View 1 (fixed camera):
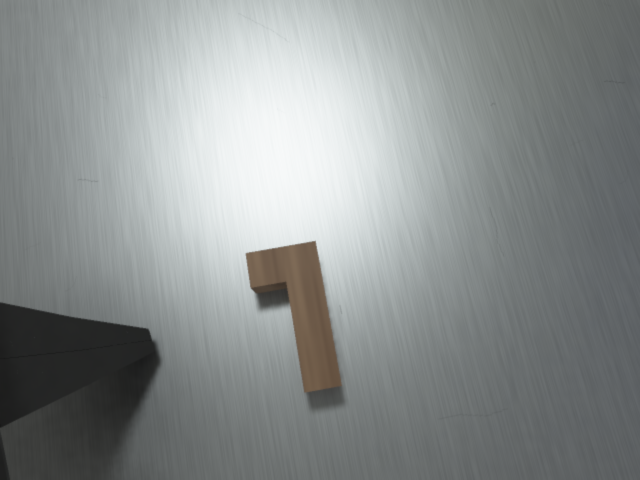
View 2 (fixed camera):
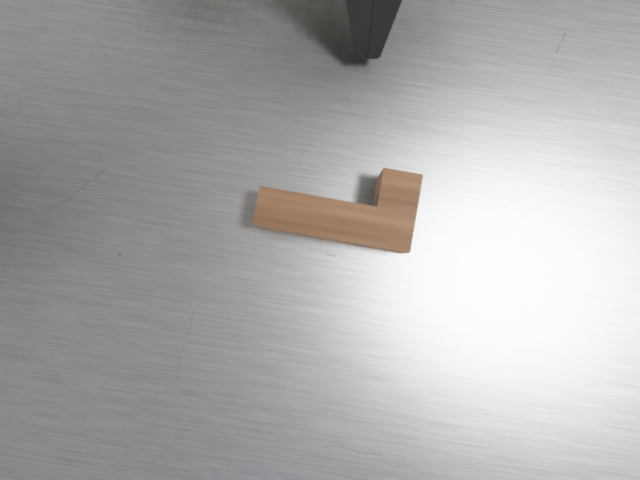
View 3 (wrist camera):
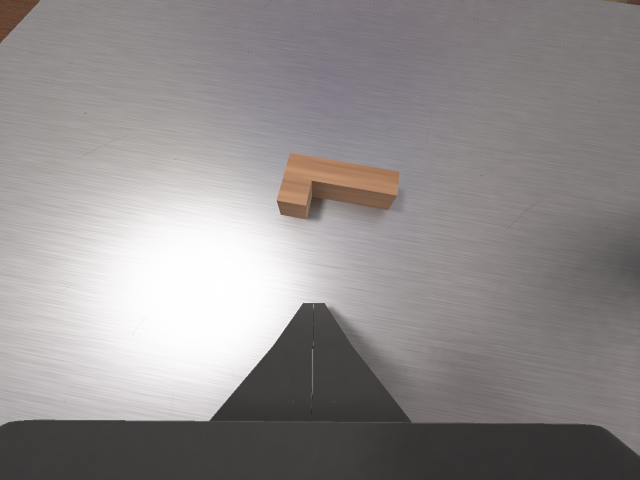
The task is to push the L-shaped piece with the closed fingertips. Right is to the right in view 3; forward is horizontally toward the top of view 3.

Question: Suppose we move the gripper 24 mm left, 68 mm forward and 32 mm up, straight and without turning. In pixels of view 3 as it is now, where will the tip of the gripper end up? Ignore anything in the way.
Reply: (270, 171)

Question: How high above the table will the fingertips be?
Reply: 39 mm

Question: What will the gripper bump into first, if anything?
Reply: Nothing

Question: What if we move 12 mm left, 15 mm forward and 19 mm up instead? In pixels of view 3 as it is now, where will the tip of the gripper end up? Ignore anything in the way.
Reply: (291, 275)

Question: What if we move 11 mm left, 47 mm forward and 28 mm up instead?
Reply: (293, 211)
